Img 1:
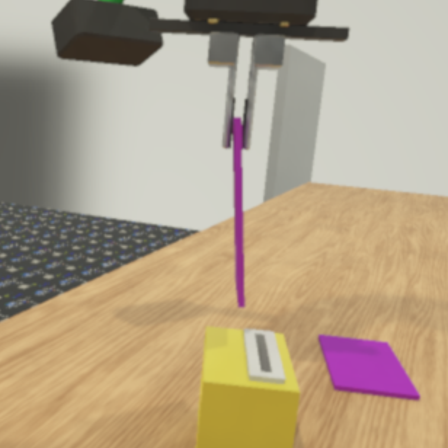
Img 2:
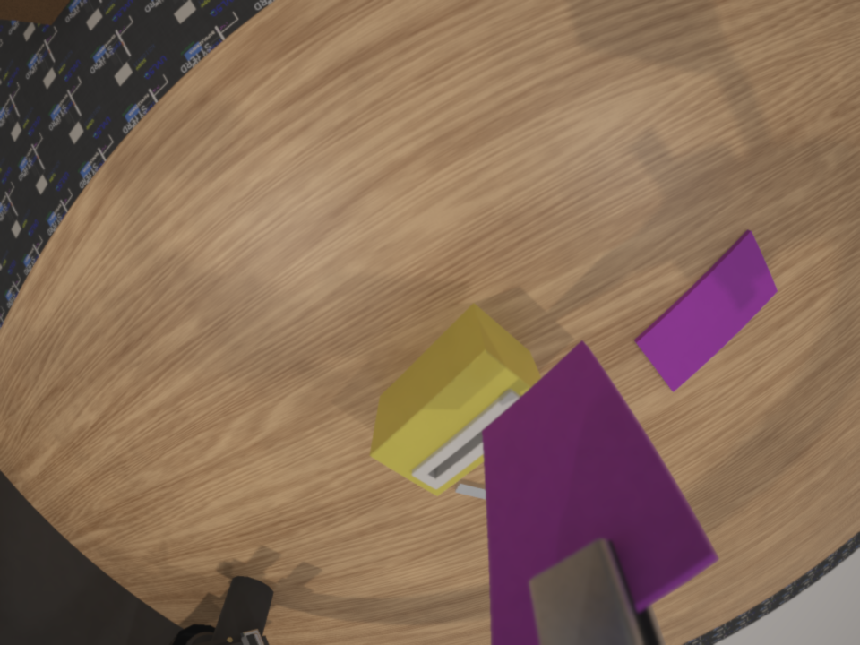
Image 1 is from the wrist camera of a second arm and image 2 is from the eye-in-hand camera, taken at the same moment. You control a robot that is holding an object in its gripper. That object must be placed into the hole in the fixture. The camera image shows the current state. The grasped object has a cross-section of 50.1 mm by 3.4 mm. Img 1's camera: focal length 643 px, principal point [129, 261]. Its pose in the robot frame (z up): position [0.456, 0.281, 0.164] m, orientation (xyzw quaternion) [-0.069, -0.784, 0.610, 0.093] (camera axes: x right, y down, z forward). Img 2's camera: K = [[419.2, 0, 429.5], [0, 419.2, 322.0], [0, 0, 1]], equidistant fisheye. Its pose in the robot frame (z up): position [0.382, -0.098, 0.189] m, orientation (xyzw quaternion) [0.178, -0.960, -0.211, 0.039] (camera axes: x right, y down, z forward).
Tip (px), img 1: [239, 295]
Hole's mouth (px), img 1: [262, 351]
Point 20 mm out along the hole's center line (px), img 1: [267, 311]
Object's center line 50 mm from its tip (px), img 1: [238, 204]
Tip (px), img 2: [533, 390]
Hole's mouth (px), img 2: [470, 446]
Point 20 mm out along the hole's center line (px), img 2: [474, 478]
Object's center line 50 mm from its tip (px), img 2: [560, 480]
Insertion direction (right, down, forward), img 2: [0.00, -0.42, 0.91]
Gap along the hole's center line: 14.8 mm
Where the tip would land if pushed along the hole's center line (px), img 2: [525, 369]
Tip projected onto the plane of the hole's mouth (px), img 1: [237, 321]

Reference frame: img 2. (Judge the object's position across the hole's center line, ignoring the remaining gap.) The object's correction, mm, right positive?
-29.2 mm

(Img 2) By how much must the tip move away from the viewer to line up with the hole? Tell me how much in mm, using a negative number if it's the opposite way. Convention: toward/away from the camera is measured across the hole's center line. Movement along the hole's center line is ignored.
32.8

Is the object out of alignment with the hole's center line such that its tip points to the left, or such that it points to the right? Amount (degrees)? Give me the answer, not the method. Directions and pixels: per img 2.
Right, 3°

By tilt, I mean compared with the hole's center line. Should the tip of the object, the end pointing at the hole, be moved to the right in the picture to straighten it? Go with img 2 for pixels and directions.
No

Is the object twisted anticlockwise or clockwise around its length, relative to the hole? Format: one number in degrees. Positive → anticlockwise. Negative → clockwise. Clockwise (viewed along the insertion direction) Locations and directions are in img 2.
0

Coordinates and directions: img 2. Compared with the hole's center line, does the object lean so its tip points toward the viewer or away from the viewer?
Away

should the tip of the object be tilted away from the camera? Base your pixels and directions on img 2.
no
